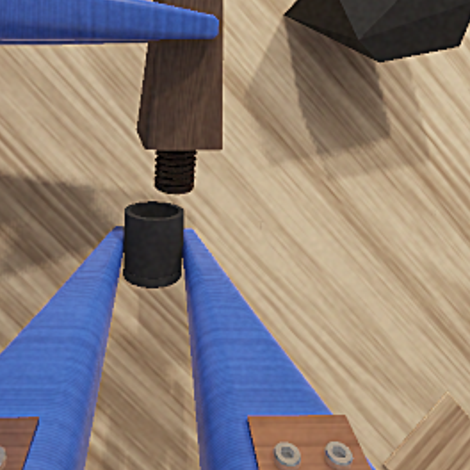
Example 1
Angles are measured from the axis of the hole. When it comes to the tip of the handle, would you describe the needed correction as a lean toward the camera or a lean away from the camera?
Toward

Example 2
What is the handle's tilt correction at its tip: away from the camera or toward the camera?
The tip needs 6° toward the camera.

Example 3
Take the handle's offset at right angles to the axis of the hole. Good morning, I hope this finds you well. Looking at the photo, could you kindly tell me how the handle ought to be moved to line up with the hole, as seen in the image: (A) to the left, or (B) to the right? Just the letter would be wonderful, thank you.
A

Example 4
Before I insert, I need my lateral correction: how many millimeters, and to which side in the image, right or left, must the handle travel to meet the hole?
7 mm, left

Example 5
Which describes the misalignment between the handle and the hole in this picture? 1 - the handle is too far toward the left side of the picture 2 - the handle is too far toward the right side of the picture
2

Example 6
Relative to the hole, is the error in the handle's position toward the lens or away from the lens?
Away from the lens

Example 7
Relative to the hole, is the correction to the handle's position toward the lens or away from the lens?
Toward the lens

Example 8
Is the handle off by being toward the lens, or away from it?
Away from the lens, 18 mm.
